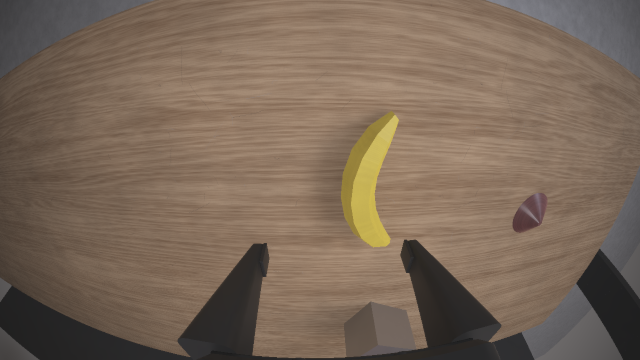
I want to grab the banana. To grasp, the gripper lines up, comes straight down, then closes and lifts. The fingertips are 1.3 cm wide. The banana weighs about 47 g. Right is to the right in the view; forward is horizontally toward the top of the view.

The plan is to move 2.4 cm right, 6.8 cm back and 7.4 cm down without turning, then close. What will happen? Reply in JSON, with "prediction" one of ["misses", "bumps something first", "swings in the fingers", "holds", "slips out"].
{"prediction": "slips out"}

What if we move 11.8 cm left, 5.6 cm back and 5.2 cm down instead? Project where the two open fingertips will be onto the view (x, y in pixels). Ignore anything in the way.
[165, 247] and [241, 253]

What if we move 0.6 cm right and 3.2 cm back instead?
[283, 284] and [400, 280]
